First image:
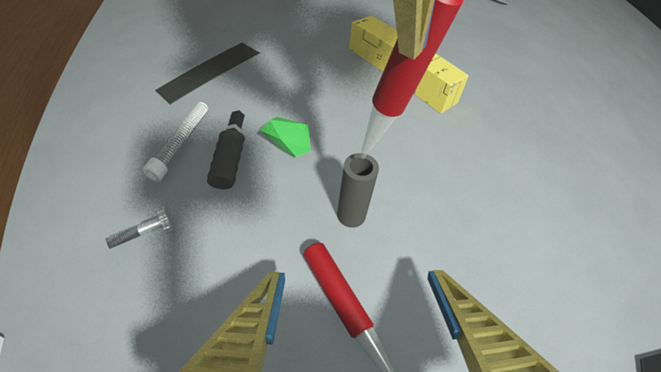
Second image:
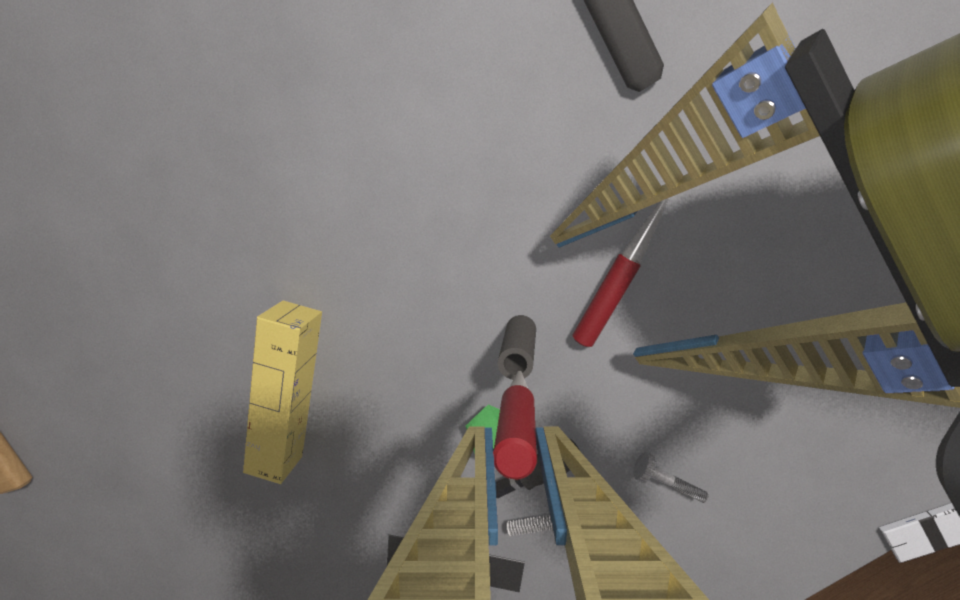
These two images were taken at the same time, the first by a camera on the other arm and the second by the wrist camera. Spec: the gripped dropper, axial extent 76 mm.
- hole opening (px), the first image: (361, 166)
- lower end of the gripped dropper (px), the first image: (362, 156)
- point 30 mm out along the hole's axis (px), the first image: (372, 113)
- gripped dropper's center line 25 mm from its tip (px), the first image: (381, 117)
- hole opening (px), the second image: (515, 364)
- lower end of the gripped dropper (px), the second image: (519, 373)
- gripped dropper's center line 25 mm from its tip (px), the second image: (518, 393)
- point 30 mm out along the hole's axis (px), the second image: (509, 400)
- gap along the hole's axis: 9 mm
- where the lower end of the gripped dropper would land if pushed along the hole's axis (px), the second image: (520, 363)
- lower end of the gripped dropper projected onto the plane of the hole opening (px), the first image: (359, 170)
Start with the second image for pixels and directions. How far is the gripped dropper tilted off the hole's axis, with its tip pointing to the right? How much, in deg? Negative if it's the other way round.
-1
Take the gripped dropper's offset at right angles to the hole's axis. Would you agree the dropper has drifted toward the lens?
Yes
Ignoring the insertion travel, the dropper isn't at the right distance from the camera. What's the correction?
Move it farther from the camera.
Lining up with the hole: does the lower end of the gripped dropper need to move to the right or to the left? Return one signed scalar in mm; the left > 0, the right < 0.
2
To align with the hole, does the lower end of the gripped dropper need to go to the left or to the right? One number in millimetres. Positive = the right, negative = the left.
-2
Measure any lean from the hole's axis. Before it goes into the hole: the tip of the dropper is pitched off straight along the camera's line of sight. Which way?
Away from the lens
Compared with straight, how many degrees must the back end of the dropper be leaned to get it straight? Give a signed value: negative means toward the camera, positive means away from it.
+11°
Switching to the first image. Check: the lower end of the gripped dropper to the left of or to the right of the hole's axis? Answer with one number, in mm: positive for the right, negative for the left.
0
